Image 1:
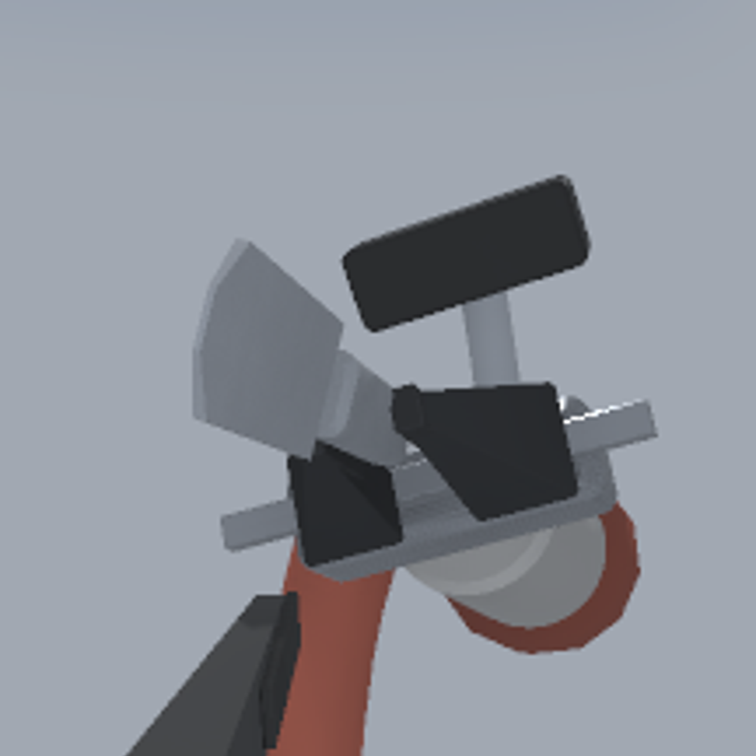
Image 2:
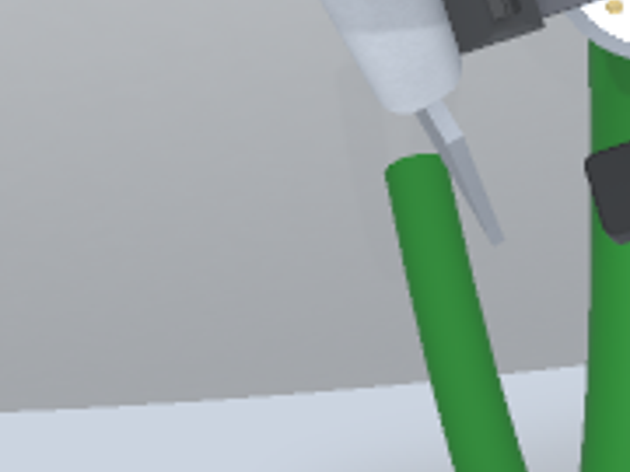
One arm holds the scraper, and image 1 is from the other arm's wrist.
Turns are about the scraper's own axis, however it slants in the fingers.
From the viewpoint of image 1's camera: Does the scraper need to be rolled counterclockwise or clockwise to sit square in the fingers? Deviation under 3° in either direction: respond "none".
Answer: Counterclockwise
